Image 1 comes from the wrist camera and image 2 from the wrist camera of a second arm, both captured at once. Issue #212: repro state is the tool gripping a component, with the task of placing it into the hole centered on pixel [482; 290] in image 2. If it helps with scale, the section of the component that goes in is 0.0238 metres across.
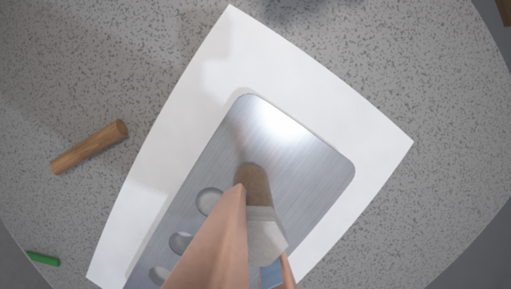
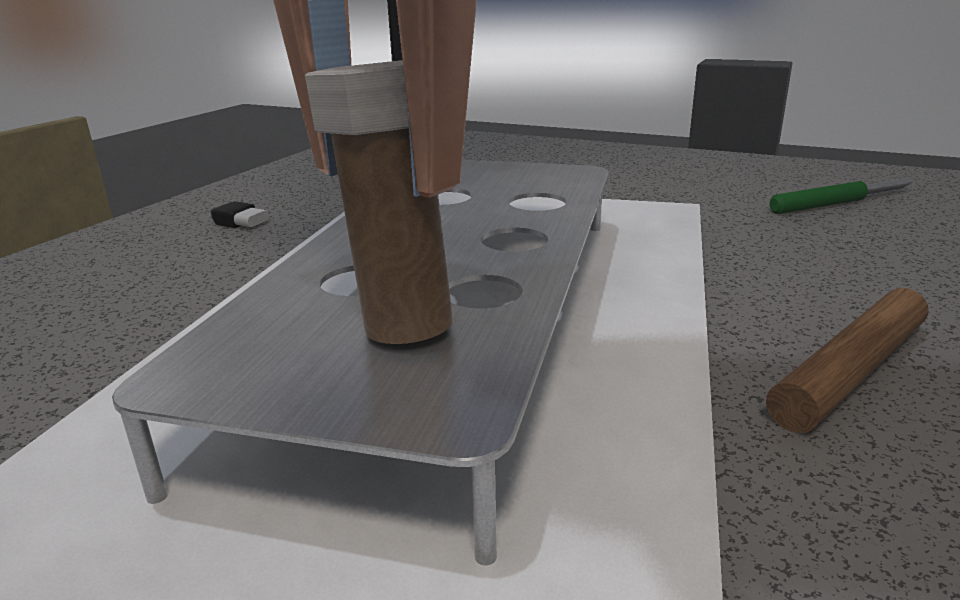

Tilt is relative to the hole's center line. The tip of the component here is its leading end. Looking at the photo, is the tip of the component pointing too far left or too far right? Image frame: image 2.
It's pointing too far right.
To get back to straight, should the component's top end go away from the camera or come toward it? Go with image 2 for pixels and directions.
Toward
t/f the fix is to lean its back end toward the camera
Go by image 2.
true
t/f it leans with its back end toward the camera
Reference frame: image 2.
false
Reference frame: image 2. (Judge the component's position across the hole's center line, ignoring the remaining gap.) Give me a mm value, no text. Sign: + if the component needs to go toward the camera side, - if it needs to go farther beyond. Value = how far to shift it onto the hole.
-24.1
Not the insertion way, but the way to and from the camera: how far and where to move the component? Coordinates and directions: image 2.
24.1 mm farther from the camera
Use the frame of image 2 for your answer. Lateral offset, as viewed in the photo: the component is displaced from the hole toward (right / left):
Left
